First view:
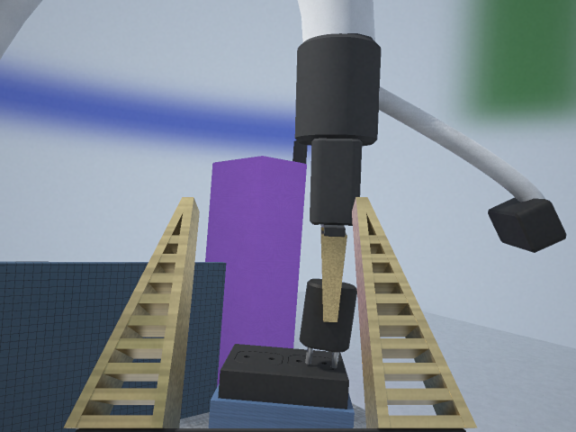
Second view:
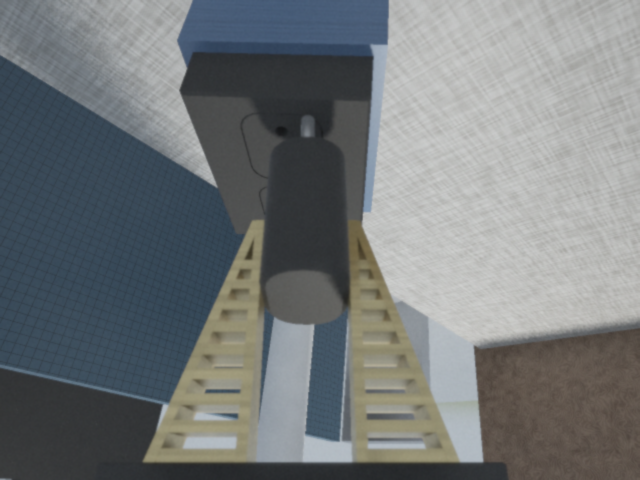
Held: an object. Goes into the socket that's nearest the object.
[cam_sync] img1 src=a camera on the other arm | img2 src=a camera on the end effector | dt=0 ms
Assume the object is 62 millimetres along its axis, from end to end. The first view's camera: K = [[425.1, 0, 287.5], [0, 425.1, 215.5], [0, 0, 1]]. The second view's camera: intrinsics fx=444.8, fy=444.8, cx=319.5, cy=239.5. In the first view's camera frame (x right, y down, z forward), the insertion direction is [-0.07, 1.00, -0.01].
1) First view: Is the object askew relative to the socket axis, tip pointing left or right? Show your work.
Tip at [320, 365]
30 mm back along its center line: [326, 326]
If it were straight, that would be at [323, 325]
The difference has a component of 2.7 px right
At about 1.37 px/mm, that's 2.7 / 1.37 = 2.0 mm
Its tail end leans asin(2.0 / 30) = 4° that way, so its tip points left
So: Left
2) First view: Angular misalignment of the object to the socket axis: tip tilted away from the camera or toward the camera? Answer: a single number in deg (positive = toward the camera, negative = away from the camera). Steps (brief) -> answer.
If it were straight, the object would be seen about 72° from end-on
It's seen about 67° from end-on
Its tail end leans 72 - 67 = 5° toward the camera, so its tip points away from the camera
So: -5
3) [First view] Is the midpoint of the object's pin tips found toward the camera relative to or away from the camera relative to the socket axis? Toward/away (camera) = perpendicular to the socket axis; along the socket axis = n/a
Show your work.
The first view: tip at [320, 365], socket at [311, 362]
The second view: tip at [308, 140], socket at [284, 150]
Let g be the gap along the axis, d the offset away from the first view's camera, and s the offset to the right in the first view
s ≈ 7.1 mm
In the first view it looks -1.9 mm out along the axis: 0.95 g + 0.31 d = -1.9
In the second view it looks 7.7 mm across the axis (right is positive): -0.99 d - 0.17 s = 7.7
Solving: g = 0.9 mm, d = -9.0 mm
So: Toward
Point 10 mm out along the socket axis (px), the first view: [312, 348]
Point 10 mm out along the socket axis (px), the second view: [281, 171]
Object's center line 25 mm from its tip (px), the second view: [307, 195]
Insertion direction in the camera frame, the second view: [0.09, -0.86, 0.50]
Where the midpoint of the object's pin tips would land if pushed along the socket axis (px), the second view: [308, 138]
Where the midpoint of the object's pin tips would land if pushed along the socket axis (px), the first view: [320, 367]
